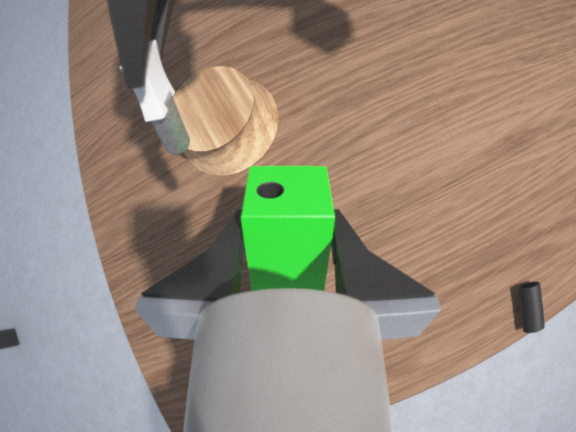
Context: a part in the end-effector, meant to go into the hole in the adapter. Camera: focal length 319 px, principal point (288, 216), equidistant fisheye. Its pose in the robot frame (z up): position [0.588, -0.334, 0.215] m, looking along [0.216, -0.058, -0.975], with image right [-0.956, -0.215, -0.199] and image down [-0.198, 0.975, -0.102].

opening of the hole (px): (270, 189)
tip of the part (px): (179, 147)
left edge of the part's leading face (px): (168, 150)
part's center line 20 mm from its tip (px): (159, 104)
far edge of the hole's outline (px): (268, 182)
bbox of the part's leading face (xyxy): [168, 139, 189, 154]
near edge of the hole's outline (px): (272, 197)
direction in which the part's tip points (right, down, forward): [0.09, 0.56, 0.82]
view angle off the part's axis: 52°

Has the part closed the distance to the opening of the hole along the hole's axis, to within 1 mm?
no
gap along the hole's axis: 25.4 mm
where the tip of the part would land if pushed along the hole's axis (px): (191, 200)

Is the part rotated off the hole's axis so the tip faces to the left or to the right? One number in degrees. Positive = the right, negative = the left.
+8

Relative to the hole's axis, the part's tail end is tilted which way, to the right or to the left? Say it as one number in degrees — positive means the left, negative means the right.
+8

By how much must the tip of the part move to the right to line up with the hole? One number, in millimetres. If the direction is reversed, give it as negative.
+33.2

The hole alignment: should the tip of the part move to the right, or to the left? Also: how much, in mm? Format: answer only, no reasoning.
33.2 mm right

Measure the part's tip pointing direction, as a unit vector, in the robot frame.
[-0.02, 0.48, -0.88]

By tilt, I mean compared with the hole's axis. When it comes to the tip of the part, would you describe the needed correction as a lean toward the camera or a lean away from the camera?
Toward

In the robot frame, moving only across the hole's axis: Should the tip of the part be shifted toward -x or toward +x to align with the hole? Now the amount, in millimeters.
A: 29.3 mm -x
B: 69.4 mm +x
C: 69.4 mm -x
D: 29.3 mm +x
A
